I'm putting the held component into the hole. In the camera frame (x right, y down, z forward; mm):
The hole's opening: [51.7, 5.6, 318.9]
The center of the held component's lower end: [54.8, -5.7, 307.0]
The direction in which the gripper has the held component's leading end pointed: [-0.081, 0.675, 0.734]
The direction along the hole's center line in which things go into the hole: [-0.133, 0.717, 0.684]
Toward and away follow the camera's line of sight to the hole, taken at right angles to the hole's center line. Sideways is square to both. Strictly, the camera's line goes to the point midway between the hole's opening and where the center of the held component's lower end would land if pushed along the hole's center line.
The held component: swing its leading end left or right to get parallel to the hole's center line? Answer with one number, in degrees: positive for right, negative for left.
-2

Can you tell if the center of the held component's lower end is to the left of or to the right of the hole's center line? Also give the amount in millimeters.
right, 1.1 mm

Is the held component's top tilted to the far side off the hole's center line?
no

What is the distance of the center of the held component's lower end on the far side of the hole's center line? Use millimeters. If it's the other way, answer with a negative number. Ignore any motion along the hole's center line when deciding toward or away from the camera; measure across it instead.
-0.5
